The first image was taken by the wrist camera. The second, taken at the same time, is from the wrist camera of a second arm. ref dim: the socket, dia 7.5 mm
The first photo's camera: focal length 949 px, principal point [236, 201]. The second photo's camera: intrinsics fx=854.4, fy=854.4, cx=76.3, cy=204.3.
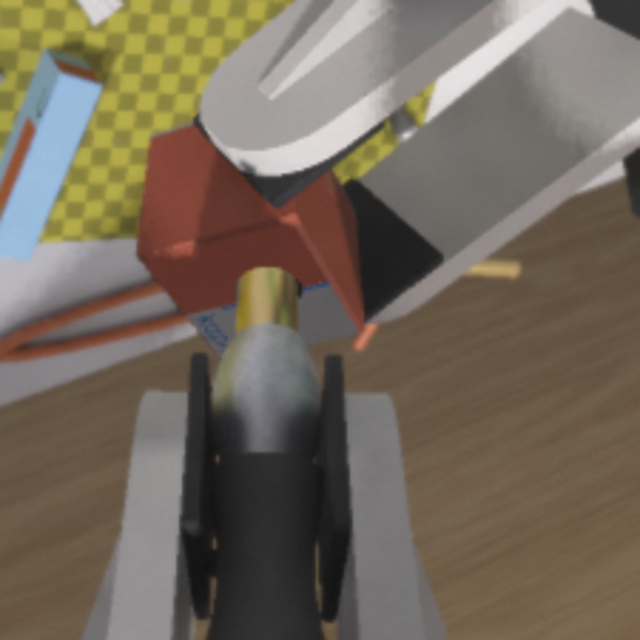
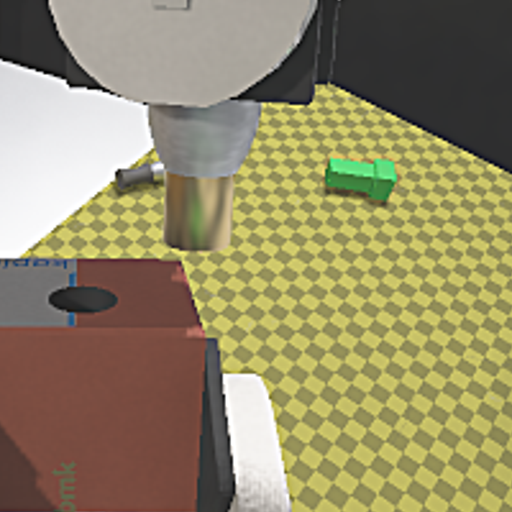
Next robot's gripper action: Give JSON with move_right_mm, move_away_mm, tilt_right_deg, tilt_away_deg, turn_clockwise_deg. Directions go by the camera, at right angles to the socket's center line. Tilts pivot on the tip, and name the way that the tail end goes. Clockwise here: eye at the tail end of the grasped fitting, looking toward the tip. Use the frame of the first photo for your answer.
{"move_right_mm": 0.8, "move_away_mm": 11.9, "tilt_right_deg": 0, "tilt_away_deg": 0, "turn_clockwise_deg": 0}
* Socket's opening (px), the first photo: [273, 290]
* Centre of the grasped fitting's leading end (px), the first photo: [267, 285]
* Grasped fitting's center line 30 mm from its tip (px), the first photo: [266, 550]
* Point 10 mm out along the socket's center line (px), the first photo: [273, 358]
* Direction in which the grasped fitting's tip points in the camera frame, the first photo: [0.02, -0.75, 0.67]
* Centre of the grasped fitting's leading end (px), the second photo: [196, 241]
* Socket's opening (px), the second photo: [82, 299]
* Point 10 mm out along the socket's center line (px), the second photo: [84, 210]
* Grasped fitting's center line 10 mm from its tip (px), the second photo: [201, 145]
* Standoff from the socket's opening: 8 mm
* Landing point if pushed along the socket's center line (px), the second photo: [192, 314]
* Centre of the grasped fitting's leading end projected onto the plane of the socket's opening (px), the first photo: [267, 230]
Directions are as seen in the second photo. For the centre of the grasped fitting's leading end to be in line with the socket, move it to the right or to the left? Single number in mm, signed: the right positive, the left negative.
-12
